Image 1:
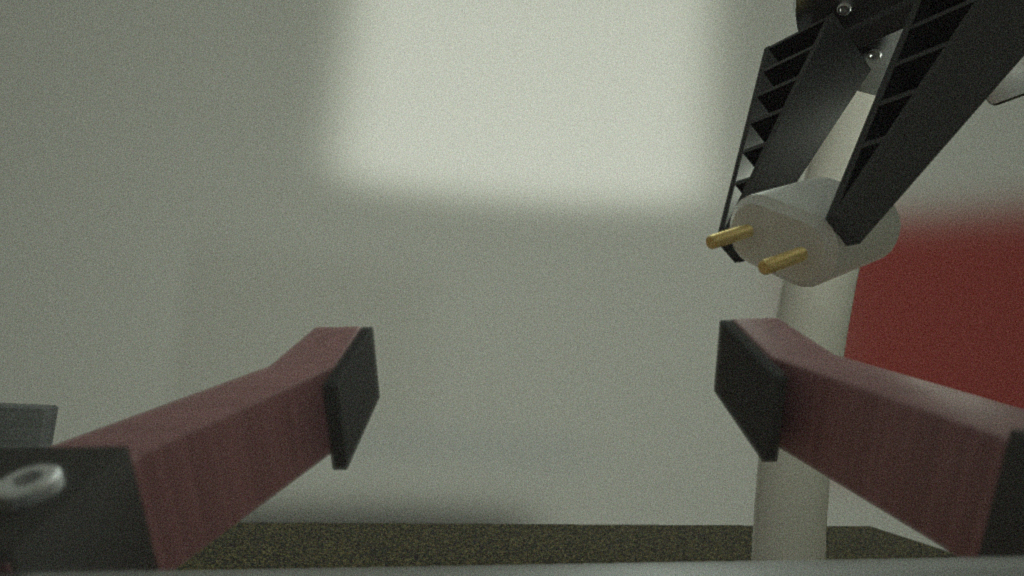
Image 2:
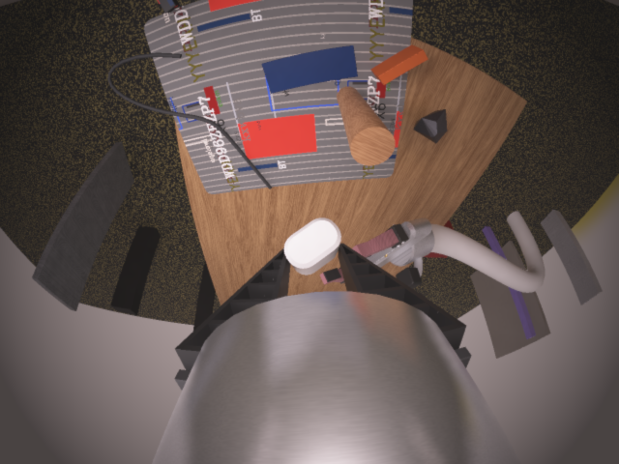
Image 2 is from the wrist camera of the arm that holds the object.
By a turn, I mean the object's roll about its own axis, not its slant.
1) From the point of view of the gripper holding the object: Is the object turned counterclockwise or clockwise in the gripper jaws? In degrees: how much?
Counterclockwise, 31°
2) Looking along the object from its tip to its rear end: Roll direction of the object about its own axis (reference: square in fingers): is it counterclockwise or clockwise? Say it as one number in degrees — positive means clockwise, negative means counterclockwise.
31
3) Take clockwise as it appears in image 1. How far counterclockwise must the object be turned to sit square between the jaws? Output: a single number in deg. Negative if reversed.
31
